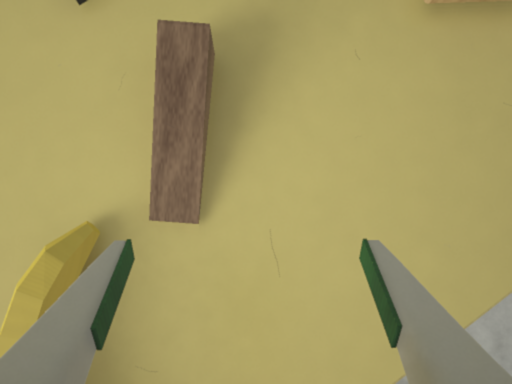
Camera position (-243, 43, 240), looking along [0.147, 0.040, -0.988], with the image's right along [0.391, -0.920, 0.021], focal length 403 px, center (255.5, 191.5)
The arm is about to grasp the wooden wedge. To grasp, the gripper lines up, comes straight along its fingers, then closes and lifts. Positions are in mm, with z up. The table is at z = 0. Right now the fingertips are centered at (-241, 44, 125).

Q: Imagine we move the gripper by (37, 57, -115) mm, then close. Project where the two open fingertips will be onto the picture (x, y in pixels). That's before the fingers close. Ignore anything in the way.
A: (128, 152) and (238, 153)

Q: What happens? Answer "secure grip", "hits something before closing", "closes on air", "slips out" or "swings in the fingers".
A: secure grip

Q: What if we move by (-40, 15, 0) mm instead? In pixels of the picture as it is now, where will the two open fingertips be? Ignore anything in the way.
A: (16, 365) and (256, 363)

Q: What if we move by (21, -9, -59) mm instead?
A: (211, 212) and (358, 212)
